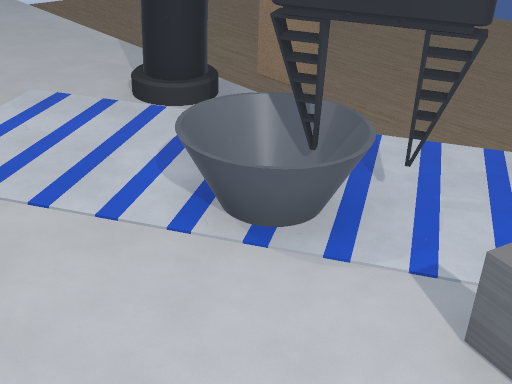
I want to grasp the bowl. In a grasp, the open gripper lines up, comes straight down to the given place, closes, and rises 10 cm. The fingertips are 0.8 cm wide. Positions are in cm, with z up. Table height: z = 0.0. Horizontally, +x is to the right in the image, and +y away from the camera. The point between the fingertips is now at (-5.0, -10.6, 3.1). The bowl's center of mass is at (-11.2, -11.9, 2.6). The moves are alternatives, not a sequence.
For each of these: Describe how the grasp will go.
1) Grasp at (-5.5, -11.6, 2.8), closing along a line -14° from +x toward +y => It swings in the fingers, since they grip too far from its center of mass.
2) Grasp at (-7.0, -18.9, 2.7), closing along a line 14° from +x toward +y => The fingers miss it, and close on air.
